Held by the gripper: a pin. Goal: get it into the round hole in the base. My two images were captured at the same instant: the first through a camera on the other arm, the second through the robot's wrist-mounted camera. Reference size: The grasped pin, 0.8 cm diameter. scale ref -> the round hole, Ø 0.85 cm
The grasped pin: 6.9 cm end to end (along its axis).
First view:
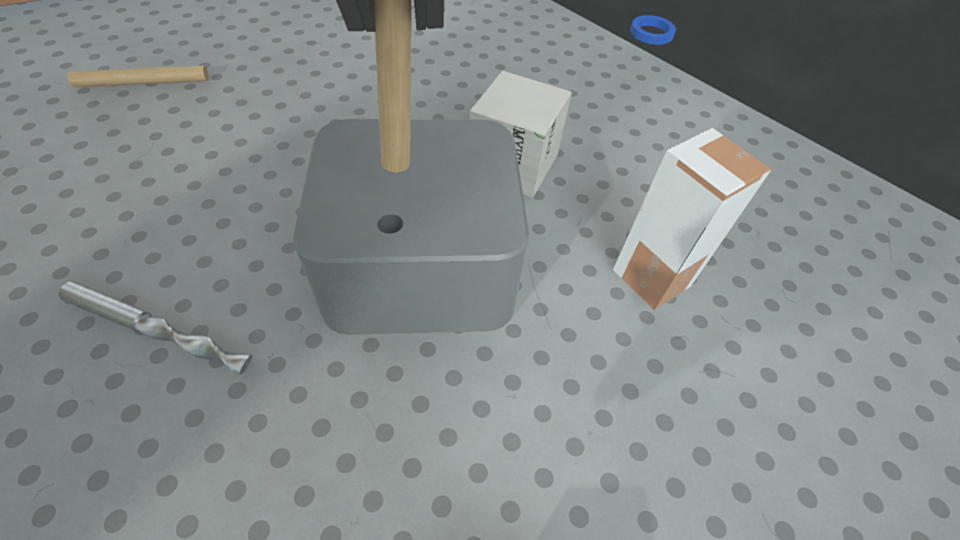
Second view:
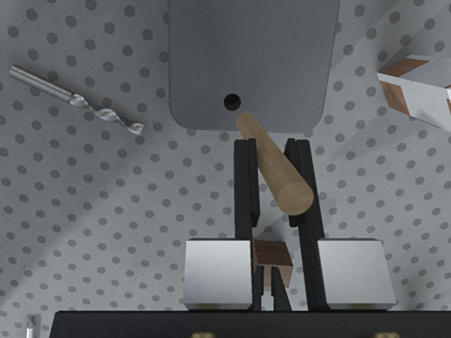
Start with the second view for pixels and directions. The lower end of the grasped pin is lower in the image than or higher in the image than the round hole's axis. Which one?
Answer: Lower
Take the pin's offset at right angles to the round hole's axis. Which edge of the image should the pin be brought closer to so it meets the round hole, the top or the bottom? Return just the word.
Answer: top
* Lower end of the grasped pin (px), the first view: (395, 162)
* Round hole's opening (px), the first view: (390, 223)
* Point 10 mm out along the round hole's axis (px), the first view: (387, 202)
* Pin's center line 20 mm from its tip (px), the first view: (394, 100)
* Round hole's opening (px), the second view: (232, 102)
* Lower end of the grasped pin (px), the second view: (245, 122)
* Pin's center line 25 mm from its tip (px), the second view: (257, 139)
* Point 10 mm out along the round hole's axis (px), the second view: (233, 106)
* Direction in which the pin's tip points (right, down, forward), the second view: [-0.10, -0.36, 0.93]
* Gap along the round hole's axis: 28.4 mm
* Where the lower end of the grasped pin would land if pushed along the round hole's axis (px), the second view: (240, 107)
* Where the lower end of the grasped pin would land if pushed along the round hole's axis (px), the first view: (402, 229)
